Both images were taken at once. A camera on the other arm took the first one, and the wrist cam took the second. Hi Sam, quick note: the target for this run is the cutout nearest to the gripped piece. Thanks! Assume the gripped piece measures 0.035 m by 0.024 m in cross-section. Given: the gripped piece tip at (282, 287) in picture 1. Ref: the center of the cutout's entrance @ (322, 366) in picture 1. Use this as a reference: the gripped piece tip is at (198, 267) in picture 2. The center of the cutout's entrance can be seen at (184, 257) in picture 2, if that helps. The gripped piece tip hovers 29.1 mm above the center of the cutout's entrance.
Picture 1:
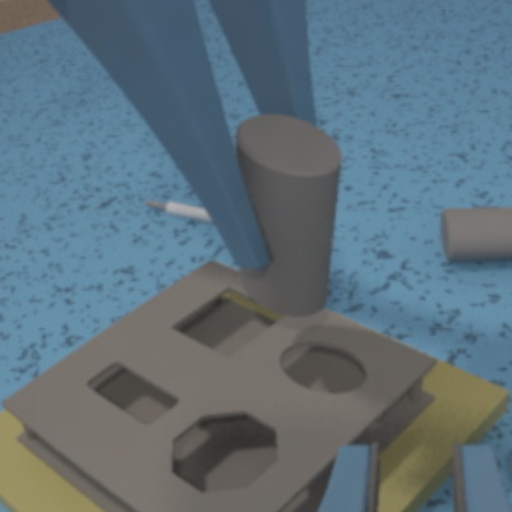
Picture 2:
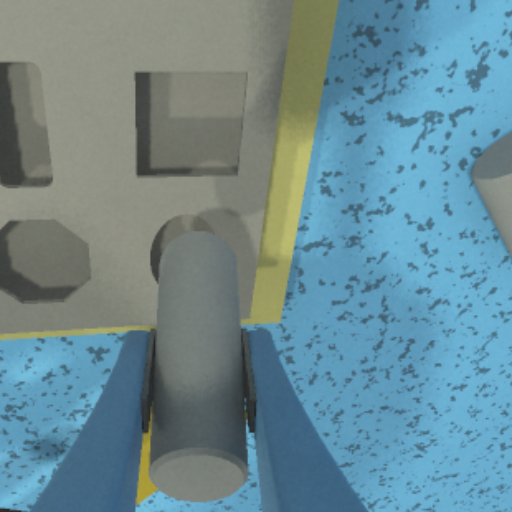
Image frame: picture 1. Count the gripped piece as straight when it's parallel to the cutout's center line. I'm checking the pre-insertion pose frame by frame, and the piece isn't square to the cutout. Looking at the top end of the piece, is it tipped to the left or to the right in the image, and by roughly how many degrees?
To the right, about 5°
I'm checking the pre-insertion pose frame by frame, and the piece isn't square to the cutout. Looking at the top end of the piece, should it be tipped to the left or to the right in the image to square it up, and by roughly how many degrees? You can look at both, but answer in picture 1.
To the left, about 5°
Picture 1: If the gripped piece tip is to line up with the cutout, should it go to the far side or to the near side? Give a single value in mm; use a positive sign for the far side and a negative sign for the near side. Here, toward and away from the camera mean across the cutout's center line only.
-11.3
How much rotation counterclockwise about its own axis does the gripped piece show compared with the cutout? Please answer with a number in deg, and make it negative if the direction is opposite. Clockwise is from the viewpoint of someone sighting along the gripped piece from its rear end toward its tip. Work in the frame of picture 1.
4
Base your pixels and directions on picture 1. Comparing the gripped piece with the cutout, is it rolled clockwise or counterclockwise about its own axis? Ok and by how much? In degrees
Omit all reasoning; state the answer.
counterclockwise, 4 degrees
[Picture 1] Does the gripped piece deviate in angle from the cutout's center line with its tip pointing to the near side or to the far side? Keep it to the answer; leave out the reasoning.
far side
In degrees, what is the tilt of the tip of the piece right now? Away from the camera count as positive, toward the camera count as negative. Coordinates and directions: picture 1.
+16°
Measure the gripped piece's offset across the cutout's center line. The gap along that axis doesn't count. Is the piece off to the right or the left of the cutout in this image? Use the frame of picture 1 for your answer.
The left
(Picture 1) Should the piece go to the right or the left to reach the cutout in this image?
The right
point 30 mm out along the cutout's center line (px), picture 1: (317, 300)
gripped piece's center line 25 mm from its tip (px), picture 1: (284, 238)
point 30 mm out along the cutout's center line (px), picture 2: (196, 309)
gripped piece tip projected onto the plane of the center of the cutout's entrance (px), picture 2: (186, 218)
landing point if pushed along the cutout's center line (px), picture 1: (289, 350)
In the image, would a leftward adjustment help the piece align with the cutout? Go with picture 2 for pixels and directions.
Yes
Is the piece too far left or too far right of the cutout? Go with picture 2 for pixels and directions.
right
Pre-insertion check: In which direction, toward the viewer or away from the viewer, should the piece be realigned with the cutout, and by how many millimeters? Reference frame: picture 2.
Away from the viewer, 15.8 mm
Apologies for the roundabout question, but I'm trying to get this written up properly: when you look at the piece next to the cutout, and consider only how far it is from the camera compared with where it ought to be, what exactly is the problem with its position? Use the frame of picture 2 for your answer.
It's too close to the camera
